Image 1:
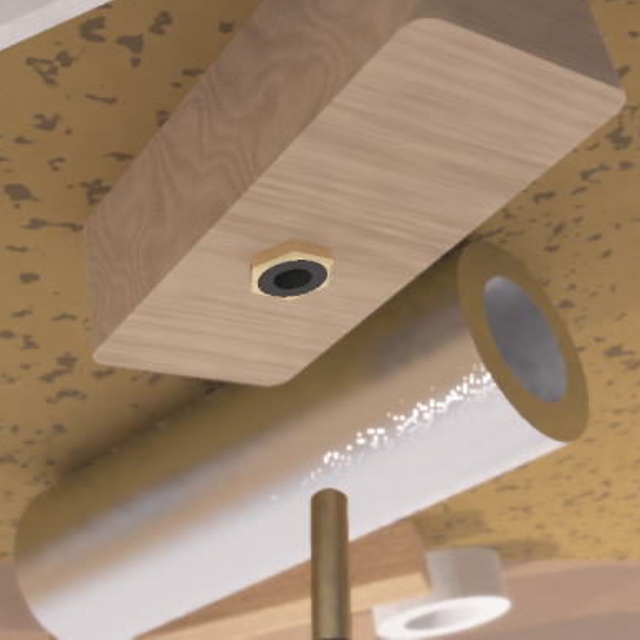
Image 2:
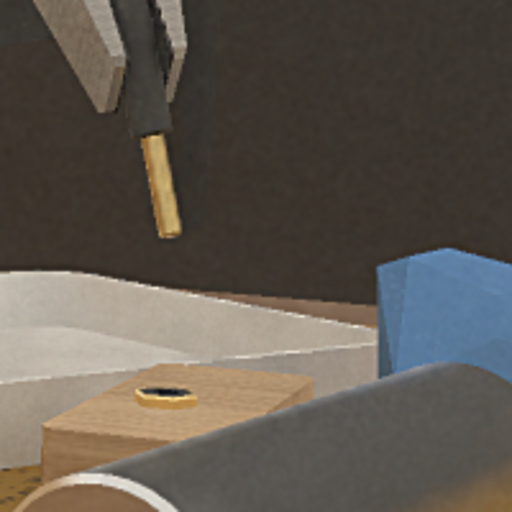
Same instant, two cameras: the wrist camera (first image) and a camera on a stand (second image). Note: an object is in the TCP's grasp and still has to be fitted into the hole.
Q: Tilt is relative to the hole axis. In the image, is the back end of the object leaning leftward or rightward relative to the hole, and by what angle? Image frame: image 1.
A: Leftward, 7.4°

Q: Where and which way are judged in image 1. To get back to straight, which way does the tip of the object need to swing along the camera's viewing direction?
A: Toward the camera

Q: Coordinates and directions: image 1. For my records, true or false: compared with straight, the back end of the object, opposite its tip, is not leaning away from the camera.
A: True
